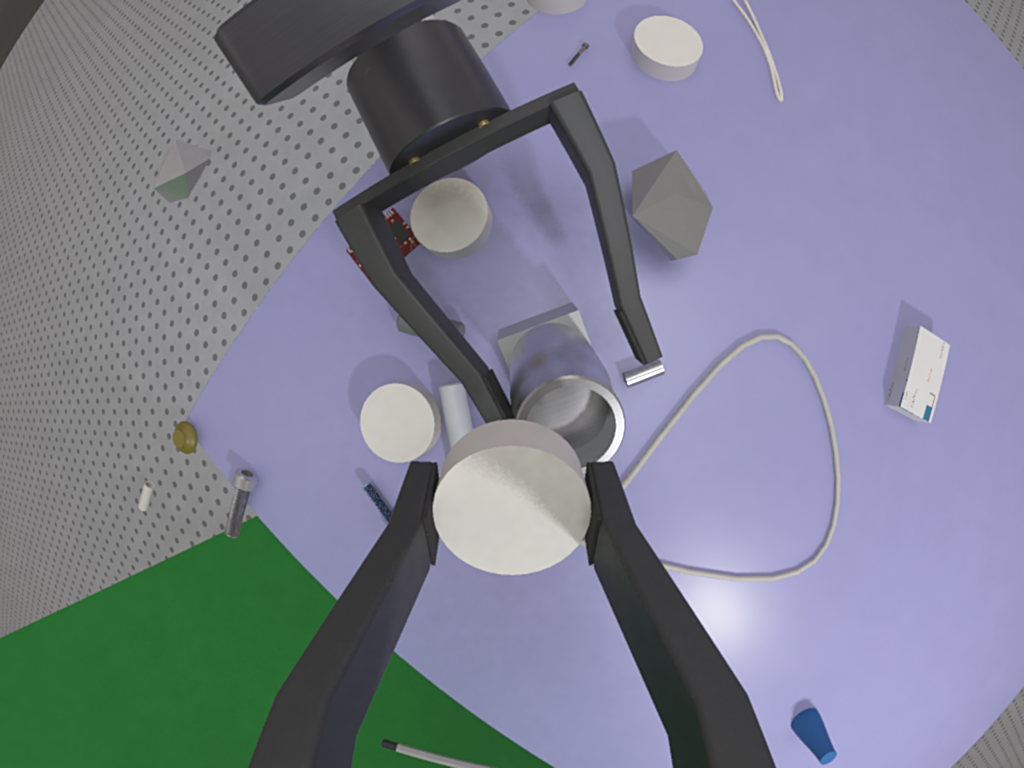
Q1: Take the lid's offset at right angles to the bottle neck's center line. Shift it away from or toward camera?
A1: Toward
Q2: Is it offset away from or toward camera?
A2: Away
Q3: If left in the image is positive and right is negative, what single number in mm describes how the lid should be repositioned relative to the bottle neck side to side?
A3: -23.5 mm
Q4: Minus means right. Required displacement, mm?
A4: -23.5 mm
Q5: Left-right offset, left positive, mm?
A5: 23.5 mm
